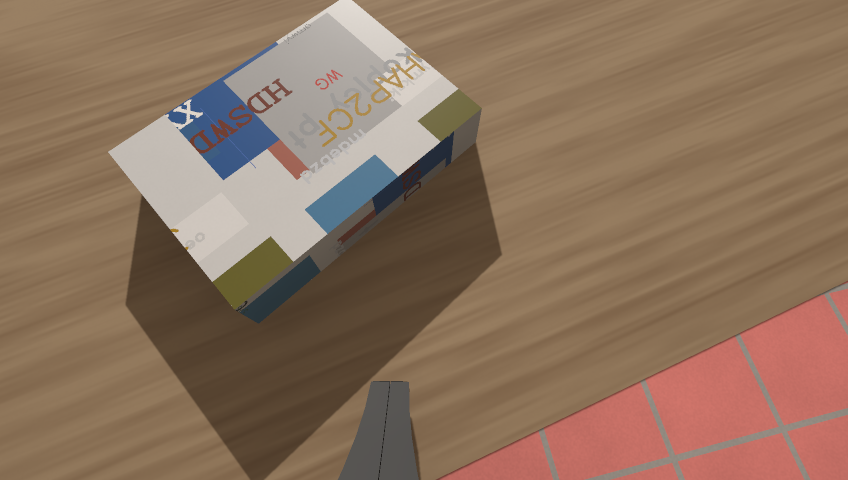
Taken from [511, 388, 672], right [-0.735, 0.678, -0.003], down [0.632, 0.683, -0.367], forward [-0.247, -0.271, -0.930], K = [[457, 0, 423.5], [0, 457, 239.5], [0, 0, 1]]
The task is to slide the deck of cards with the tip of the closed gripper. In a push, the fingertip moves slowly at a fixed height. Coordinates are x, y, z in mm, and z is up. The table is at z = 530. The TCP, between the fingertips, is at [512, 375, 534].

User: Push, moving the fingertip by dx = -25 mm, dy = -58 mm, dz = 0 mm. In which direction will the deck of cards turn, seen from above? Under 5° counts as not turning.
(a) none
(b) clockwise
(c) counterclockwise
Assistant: a

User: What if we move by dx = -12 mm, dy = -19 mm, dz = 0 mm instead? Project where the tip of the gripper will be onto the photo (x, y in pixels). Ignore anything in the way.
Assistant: [379, 311]

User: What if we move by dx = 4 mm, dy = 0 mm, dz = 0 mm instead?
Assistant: [379, 399]

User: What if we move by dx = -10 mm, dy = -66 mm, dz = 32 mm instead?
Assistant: [246, 163]

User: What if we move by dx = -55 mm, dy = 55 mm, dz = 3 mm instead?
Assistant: [669, 397]

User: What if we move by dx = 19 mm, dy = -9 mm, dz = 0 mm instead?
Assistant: [318, 411]
